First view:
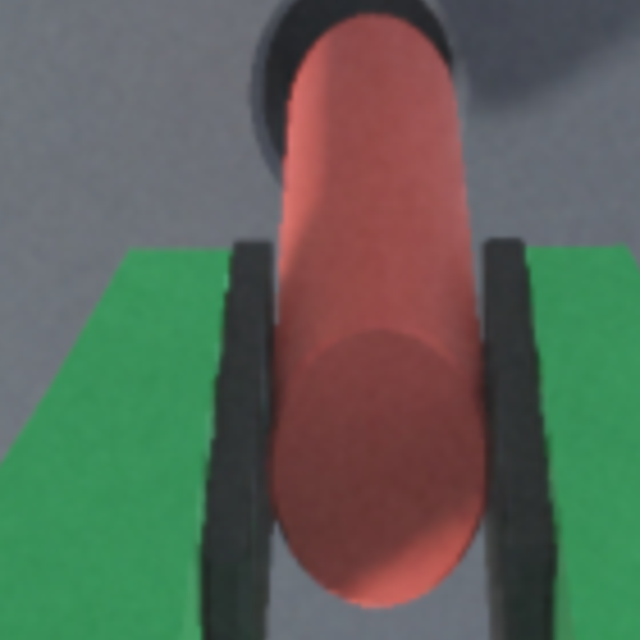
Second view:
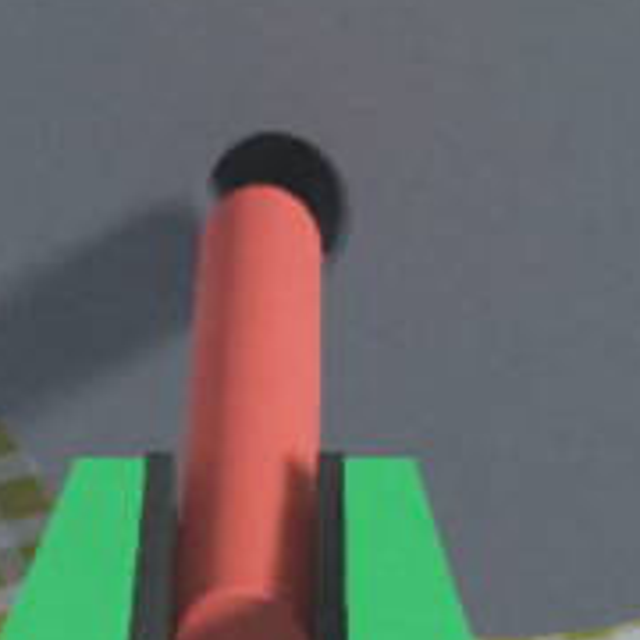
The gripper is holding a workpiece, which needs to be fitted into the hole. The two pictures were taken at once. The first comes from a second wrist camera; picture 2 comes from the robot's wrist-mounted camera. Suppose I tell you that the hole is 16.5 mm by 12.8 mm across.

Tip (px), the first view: (373, 122)
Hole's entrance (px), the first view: (359, 94)
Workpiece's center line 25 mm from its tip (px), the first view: (376, 265)
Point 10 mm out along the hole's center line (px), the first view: (359, 144)
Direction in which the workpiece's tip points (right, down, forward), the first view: [-0.05, -0.17, 0.98]
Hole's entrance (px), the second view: (272, 214)
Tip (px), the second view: (260, 251)
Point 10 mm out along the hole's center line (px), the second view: (270, 279)
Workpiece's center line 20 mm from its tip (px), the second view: (254, 391)
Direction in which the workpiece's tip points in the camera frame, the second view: [0.01, -0.63, 0.78]
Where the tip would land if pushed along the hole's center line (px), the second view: (262, 214)
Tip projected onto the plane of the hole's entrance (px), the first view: (373, 94)
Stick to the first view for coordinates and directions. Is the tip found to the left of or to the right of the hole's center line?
Right
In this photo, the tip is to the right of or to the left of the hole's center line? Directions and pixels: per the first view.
Right
